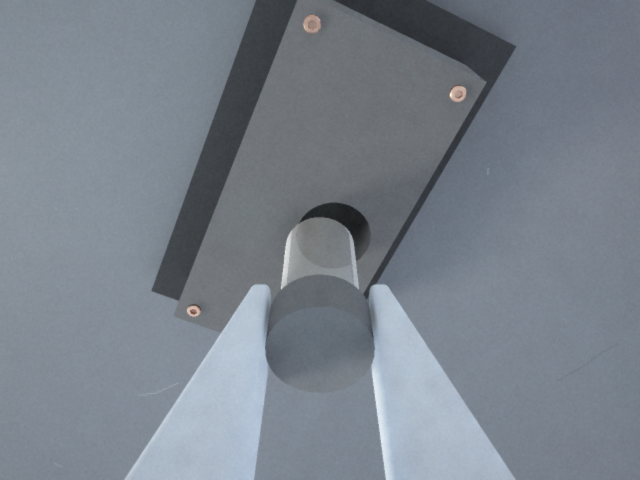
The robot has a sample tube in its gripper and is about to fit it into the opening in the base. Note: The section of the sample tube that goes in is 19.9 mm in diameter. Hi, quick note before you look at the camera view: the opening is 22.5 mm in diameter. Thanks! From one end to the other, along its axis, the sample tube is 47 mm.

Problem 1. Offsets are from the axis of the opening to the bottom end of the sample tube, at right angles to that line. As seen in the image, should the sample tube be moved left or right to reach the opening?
Right
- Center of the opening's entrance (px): (333, 236)
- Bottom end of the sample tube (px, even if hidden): (319, 246)
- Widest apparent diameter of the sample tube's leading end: 61 px
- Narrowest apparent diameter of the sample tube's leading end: 53 px
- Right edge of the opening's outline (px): (370, 235)
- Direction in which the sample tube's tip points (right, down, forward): [0.00, -0.48, 0.88]
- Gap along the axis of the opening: 5.0 mm
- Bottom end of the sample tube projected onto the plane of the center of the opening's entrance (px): (319, 238)
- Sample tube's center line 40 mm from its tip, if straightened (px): (319, 331)
